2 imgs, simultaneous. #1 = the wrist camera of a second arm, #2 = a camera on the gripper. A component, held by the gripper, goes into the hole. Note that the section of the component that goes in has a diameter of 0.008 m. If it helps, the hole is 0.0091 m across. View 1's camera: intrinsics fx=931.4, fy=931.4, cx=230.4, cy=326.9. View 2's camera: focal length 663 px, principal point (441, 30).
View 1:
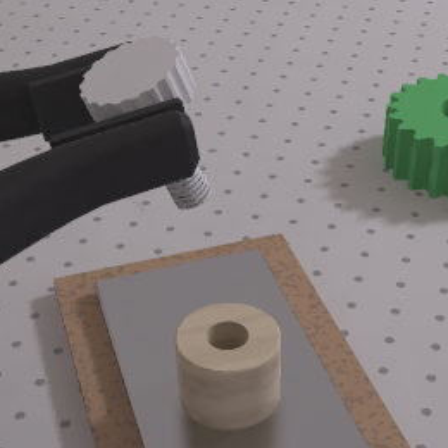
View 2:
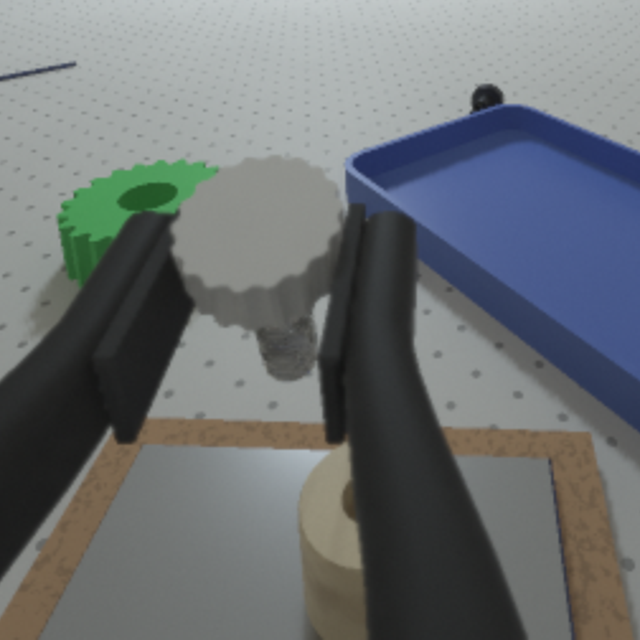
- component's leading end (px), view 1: (193, 196)
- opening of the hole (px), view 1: (227, 335)
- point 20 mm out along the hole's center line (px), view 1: (224, 259)
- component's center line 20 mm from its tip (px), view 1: (152, 116)
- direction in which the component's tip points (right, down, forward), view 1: [0.34, 0.63, 0.70]
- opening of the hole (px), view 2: (370, 496)
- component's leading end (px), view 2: (292, 355)
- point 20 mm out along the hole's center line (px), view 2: (366, 393)
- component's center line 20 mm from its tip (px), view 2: (271, 270)
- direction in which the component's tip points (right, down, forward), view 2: [-0.01, 0.81, 0.58]
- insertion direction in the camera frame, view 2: [0.00, 0.96, 0.28]
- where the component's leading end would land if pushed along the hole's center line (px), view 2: (303, 514)
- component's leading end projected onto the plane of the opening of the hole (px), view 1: (200, 310)
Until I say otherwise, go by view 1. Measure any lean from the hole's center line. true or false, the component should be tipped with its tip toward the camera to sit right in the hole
true
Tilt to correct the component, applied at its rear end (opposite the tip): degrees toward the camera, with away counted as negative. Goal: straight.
-6°
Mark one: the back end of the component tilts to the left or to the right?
left
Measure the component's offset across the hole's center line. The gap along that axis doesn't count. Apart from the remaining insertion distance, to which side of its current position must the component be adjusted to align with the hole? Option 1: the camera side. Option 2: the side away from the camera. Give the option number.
1
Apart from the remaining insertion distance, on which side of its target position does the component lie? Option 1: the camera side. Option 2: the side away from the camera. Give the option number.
2
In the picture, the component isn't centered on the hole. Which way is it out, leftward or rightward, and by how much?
Leftward, 5.5 mm
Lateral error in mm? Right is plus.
-5.5 mm
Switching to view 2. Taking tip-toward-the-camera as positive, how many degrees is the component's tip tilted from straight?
-19 degrees
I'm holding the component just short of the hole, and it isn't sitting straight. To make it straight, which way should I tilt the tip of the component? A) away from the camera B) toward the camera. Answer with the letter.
B
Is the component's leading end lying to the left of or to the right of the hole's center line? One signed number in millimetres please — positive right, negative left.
-10.3
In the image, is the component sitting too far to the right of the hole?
No
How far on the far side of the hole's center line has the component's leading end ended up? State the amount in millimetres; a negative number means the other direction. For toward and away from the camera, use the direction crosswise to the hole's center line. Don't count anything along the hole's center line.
-0.8
